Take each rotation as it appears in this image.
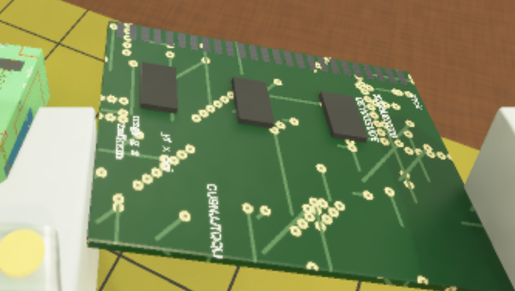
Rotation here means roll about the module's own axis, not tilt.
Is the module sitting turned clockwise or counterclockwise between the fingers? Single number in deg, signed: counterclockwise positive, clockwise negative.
-12
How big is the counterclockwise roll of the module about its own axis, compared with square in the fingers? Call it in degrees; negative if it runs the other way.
-12
